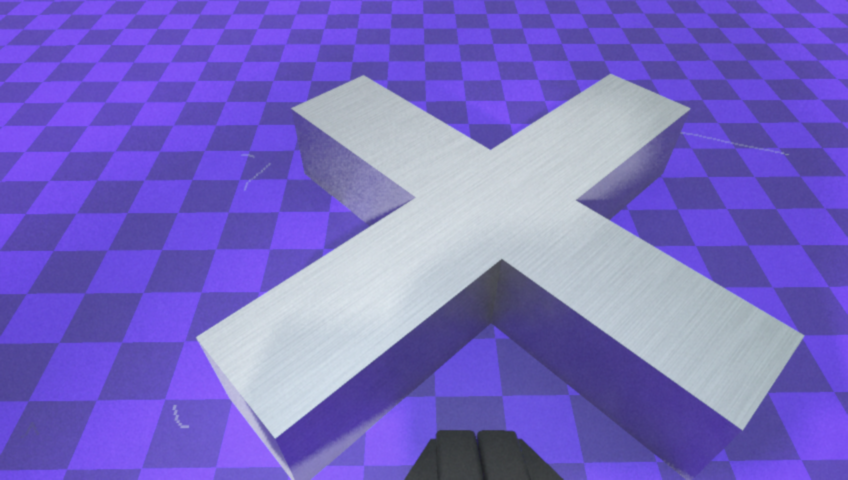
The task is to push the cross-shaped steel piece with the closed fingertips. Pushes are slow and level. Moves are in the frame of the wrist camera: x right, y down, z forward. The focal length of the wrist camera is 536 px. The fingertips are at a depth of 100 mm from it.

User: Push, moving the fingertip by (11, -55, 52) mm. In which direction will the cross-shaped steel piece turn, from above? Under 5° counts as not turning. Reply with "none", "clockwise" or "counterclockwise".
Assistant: none

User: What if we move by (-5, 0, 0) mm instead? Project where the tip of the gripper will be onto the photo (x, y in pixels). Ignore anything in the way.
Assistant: (450, 452)

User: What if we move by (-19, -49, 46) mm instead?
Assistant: (389, 204)

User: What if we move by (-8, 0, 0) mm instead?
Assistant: (430, 452)

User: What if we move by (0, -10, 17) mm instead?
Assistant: (467, 374)

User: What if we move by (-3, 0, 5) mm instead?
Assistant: (455, 442)
